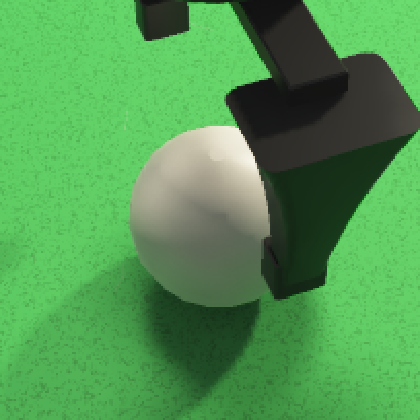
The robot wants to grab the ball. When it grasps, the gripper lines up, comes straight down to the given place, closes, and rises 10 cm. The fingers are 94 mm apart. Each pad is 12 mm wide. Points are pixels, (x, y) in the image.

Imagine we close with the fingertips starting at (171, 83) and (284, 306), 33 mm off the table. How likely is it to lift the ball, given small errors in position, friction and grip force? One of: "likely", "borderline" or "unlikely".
likely
